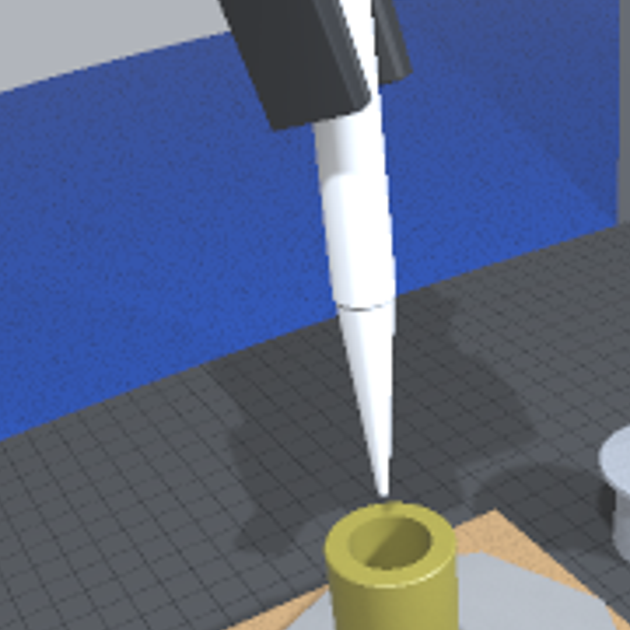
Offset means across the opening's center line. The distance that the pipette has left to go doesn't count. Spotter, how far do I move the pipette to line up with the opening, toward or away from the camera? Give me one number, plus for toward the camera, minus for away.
+6.3 mm
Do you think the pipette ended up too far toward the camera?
No
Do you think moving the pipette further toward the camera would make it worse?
No
